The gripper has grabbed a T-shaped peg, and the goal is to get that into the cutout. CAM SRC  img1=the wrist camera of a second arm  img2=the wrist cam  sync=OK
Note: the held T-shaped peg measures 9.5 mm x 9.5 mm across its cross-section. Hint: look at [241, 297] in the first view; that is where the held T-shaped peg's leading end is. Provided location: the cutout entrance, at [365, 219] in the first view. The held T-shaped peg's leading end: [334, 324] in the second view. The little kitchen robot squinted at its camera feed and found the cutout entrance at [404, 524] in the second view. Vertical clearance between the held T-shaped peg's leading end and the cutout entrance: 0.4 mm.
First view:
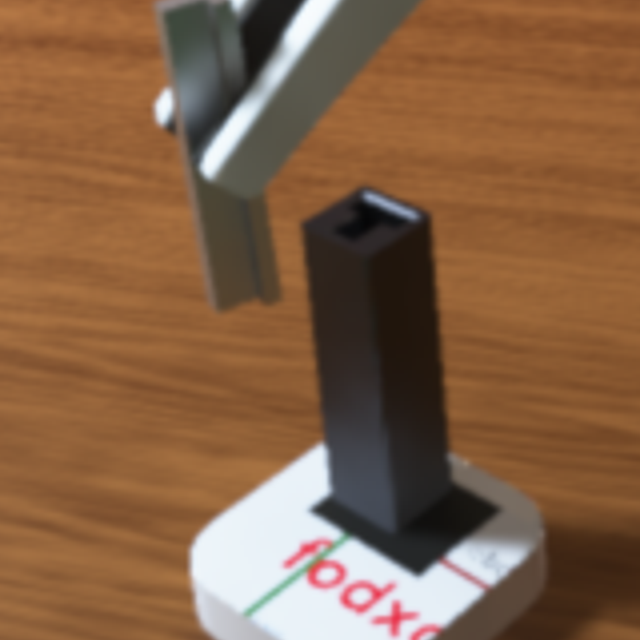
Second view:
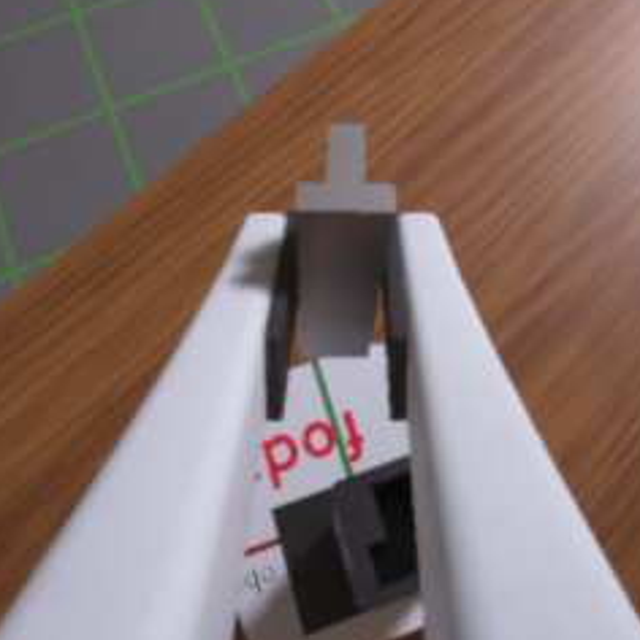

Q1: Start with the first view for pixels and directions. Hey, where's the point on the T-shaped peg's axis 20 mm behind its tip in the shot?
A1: [221, 182]
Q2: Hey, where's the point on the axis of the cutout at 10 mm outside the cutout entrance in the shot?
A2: [360, 165]
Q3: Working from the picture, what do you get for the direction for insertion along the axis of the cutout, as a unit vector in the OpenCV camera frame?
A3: [0.09, 0.93, 0.36]
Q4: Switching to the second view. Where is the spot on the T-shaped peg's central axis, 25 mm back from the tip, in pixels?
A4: [339, 261]
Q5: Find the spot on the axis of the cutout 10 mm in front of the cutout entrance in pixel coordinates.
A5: [409, 518]
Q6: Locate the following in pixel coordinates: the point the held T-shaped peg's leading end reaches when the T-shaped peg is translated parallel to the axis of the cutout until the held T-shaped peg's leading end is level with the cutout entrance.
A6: [334, 325]
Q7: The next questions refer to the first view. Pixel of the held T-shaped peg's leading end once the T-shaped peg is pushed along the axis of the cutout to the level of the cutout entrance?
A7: [242, 299]
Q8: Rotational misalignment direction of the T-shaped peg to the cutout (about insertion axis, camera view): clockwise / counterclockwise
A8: clockwise
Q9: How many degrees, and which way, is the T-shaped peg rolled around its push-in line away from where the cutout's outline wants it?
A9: 19° clockwise.
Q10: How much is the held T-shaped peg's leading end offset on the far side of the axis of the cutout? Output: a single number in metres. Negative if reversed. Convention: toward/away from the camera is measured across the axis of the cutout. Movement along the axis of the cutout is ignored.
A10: -0.0183
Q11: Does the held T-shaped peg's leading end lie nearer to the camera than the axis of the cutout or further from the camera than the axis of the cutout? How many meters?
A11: 0.0183 m nearer
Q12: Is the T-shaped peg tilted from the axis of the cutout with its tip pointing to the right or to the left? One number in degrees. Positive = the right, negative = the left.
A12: +3
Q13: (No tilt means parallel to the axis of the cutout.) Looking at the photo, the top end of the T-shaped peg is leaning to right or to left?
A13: left
